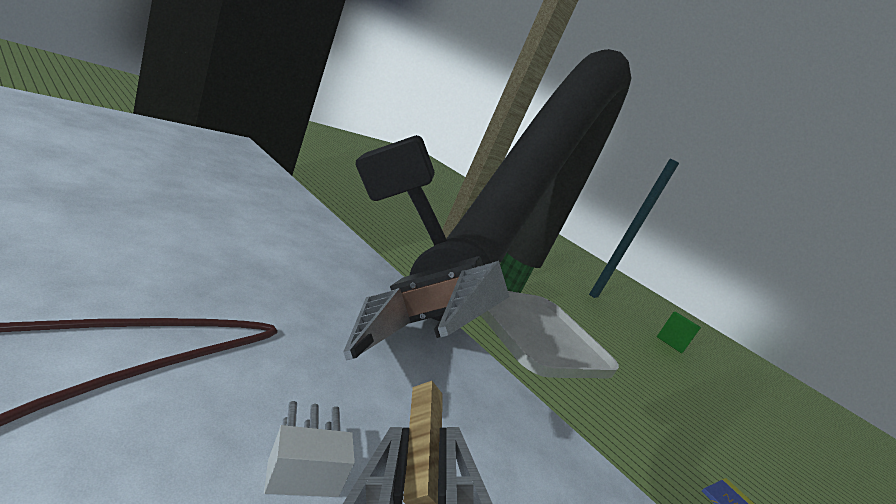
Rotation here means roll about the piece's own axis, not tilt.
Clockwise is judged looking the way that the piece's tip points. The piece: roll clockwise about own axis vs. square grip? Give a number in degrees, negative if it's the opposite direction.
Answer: -27.2
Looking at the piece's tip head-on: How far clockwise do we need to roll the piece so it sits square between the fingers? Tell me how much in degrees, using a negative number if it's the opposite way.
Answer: -27.2
